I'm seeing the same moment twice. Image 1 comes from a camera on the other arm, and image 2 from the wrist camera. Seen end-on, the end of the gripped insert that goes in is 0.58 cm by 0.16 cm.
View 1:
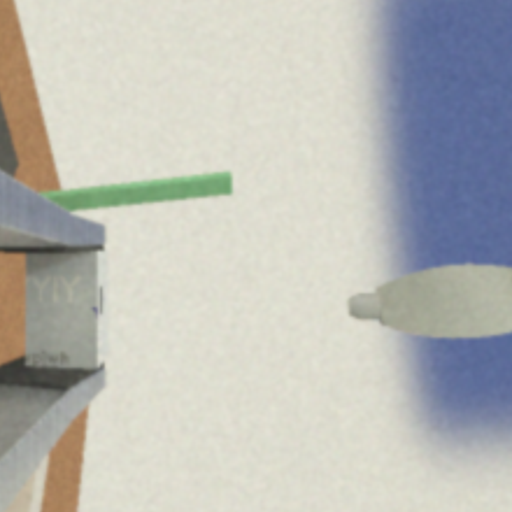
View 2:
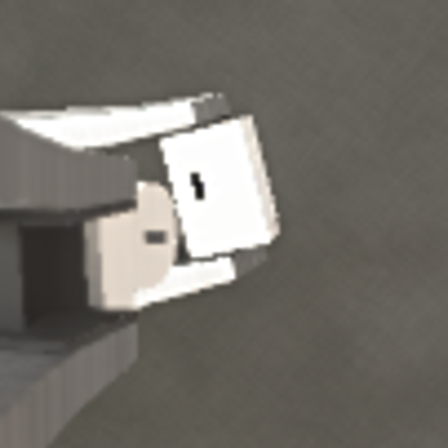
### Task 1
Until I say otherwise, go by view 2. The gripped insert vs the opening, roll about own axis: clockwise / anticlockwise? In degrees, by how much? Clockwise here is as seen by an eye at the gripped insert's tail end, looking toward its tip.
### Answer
Can't tell exactly from this view: somewhere between 43 degrees clockwise and 6 degrees clockwise. A closer look or another angle would help.
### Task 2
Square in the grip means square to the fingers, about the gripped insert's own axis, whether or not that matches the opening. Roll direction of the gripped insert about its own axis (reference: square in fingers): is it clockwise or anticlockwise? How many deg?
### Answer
Can't tell exactly from this view: probably between 17 degrees clockwise and 20 degrees anticlockwise. A closer look or another angle would help.
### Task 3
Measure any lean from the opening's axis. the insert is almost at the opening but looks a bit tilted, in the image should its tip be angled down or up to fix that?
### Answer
its tip should be angled up.
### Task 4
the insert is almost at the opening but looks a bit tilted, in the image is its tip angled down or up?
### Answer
its tip is angled down.
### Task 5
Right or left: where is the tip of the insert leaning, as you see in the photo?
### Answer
right
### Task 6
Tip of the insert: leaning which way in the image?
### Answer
Right
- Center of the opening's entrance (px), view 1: (101, 300)
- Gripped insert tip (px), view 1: (348, 307)
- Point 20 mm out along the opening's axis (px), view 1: (192, 302)
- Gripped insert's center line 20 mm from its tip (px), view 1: (450, 302)
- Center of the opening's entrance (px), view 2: (197, 186)
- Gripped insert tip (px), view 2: (177, 223)
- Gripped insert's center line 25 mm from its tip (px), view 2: (126, 238)
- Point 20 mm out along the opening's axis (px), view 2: (177, 199)
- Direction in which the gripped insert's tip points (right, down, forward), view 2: [0.39, -0.01, 0.92]
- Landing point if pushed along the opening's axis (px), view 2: (233, 183)
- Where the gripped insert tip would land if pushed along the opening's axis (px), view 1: (105, 301)
